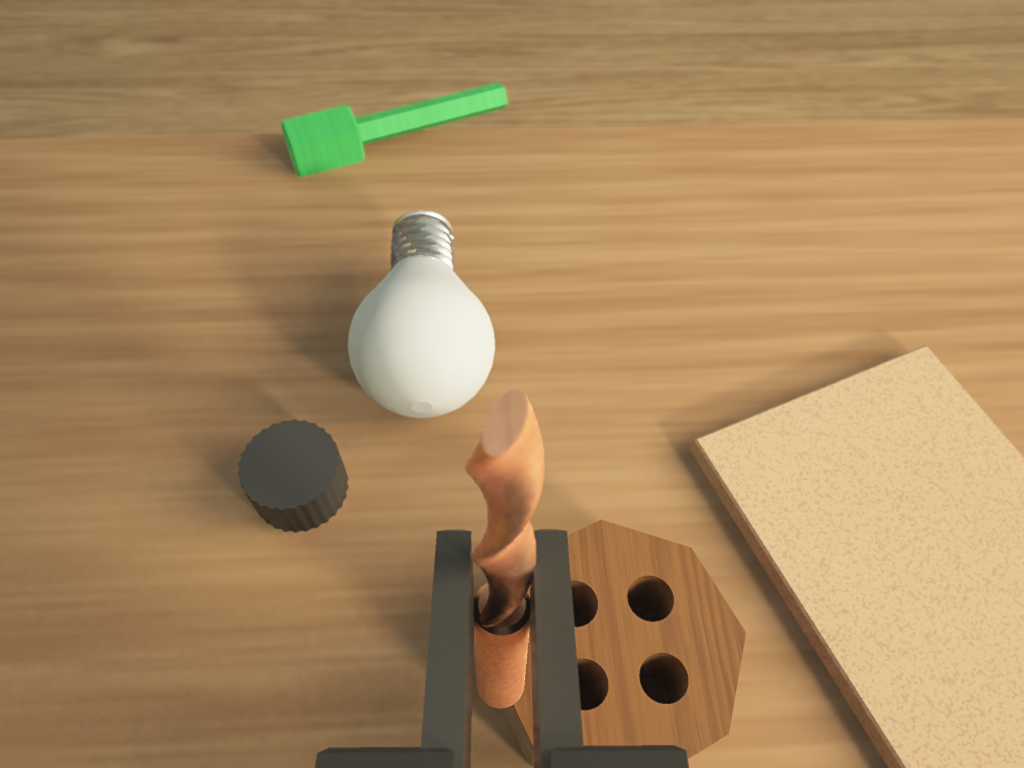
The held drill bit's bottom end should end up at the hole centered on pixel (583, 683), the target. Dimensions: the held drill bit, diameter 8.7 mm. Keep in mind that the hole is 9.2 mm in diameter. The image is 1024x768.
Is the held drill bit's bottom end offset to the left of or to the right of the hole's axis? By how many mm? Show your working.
Bottom at (500, 685), hole at (583, 683)
Gap along the axis ≈ 0.5 mm
Pushed straight in, it lands at (500, 685)
Its miss has a component of 83.4 px to the left
Scale that way ≈ 5.38 px/mm
Offset = 83.4 / 5.38 = 15.5 mm
Answer: 15.5 mm left

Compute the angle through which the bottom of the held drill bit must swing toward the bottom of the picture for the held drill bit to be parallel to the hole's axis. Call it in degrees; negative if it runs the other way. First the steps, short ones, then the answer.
Bottom at (500, 685)
50 mm back along its center line: (502, 569)
If it were straight, that would be at (500, 606)
The difference has a component of 38.2 px toward the top of the picture
At about 7.41 px/mm, that's 38.2 / 7.41 = 5.2 mm
Its upper end leans asin(5.2 / 50) = 6° that way, so its bottom points toward the bottom of the picture
Answer: -6

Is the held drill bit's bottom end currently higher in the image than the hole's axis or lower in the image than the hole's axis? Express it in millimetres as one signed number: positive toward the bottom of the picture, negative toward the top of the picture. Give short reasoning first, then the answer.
Bottom at (500, 685), hole at (583, 683)
Gap along the axis ≈ 0.5 mm
Pushed straight in, it lands at (500, 685)
Its miss has a component of 2.1 px toward the bottom of the picture
Scale that way ≈ 5.66 px/mm
Offset = 2.1 / 5.66 = 0.4 mm
Answer: 0.4

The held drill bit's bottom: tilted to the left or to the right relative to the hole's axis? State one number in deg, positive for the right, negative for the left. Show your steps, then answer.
Bottom at (500, 685)
50 mm back along its center line: (502, 569)
If it were straight, that would be at (500, 606)
The difference has a component of 2.1 px to the right
At about 7.52 px/mm, that's 2.1 / 7.52 = 0.3 mm
Its upper end leans asin(0.3 / 50) = 0° that way
Answer: 0
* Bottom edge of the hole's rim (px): (585, 710)
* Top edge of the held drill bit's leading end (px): (500, 666)
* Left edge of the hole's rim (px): (559, 683)
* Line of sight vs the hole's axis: 12 deg
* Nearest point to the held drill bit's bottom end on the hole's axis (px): (584, 683)
